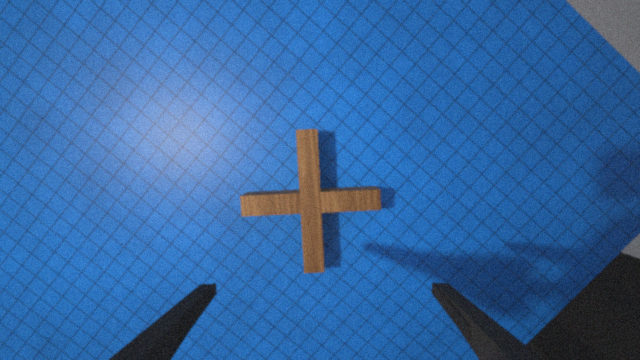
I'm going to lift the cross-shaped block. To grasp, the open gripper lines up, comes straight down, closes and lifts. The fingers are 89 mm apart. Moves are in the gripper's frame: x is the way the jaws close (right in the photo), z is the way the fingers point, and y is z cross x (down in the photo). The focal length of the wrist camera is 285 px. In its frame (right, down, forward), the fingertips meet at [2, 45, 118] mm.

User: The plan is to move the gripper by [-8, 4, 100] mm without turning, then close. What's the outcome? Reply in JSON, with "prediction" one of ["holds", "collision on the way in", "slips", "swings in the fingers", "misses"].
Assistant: {"prediction": "holds"}
